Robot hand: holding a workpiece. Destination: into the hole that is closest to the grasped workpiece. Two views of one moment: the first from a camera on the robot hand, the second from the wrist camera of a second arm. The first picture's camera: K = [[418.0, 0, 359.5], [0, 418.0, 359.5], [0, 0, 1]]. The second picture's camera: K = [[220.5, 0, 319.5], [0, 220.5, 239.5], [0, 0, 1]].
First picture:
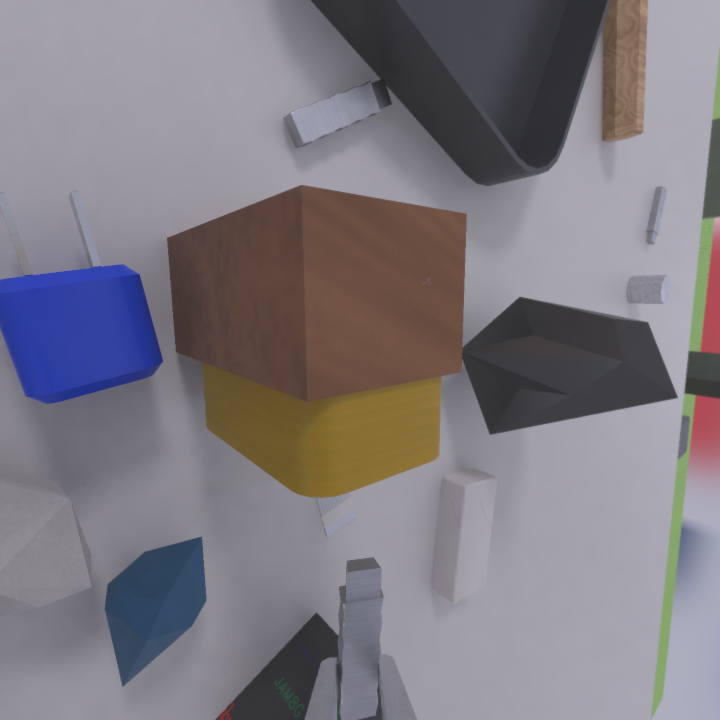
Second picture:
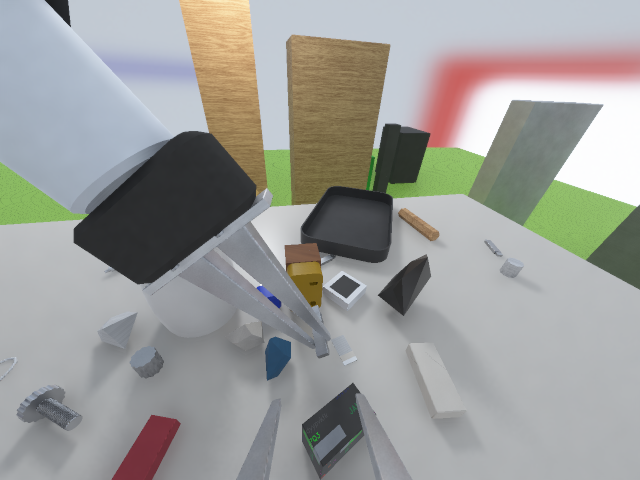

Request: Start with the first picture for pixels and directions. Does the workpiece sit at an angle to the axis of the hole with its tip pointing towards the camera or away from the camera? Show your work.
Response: Tip at [362, 564]
30 mm back along its center line: [358, 664]
If it were straight, that would be at [363, 672]
The difference has a component of 7.0 px away from the camera
At about 3.48 px/mm, that's 7.0 / 3.48 = 2.0 mm
Its back end leans asin(2.0 / 30) = 4° that way, so its tip points towards the camera
Answer: Towards
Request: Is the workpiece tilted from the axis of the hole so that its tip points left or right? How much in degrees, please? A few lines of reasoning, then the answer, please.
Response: Tip at [362, 564]
30 mm back along its center line: [358, 664]
If it were straight, that would be at [363, 672]
The difference has a component of 5.0 px left
At about 3.92 px/mm, that's 5.0 / 3.92 = 1.3 mm
Its back end leans asin(1.3 / 30) = 2° that way, so its tip points right
Answer: Right, 2°
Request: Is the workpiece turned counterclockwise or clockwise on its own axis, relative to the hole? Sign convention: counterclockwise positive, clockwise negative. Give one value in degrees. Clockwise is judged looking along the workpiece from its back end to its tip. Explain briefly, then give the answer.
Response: Across its tip, its midline runs from [345, 566] to [379, 562]
Matched to the hole, that would run from [348, 571] to [375, 557]
So it's rolled about 25° counterclockwise
Answer: 25
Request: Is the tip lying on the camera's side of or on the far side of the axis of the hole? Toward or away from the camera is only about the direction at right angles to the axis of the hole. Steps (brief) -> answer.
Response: The first picture: tip at [362, 564], hole at [375, 445]
The second picture: tip at [314, 307], hole at [313, 283]
Let g be the gap along the axis, d the offset away from the first picture's camera, and s the offset to the right in the first picture
s ≈ -3.2 mm
In the first picture it looks 28.2 mm out along the axis: 0.94 g - 0.35 d - 0.01 s = 28.2
In the second picture it looks 21.8 mm out along the axis: 0.73 g + 0.59 d - 0.34 s = 21.8
Solving: g = 29.5 mm, d = -1.3 mm
Answer: Camera's side
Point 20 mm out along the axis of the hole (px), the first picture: [375, 524]
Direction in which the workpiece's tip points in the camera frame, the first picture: [0.03, -0.97, -0.23]
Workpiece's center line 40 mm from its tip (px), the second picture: [322, 350]
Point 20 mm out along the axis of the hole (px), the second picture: [316, 298]
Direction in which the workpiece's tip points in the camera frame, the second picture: [-0.18, -0.64, 0.75]
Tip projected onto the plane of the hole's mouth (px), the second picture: [310, 284]
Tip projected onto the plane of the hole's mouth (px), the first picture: [361, 447]
